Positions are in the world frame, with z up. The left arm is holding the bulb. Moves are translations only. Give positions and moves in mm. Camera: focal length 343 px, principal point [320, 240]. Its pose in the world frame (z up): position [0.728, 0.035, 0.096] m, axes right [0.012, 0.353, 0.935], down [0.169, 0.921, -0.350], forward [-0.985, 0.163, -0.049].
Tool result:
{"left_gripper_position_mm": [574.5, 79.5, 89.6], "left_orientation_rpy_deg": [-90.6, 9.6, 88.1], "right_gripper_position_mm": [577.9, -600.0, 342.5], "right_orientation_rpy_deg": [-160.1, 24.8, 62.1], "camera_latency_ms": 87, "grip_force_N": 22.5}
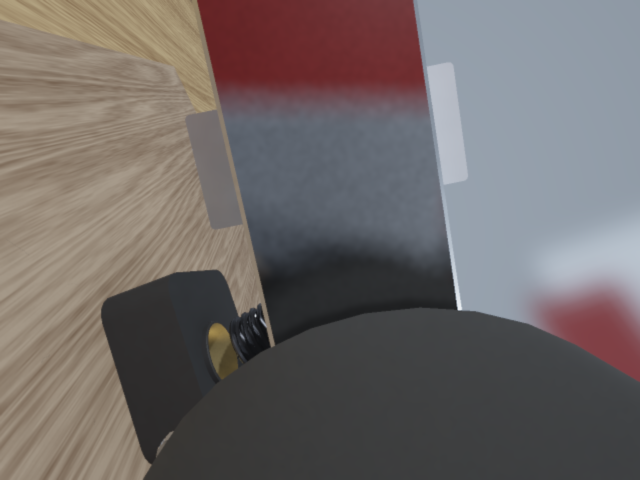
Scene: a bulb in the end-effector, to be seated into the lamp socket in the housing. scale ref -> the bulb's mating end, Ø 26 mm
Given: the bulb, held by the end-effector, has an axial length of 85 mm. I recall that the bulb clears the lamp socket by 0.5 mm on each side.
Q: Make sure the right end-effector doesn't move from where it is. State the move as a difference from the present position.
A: [0.0, 0.0, 0.0]

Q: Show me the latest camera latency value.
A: 87 ms
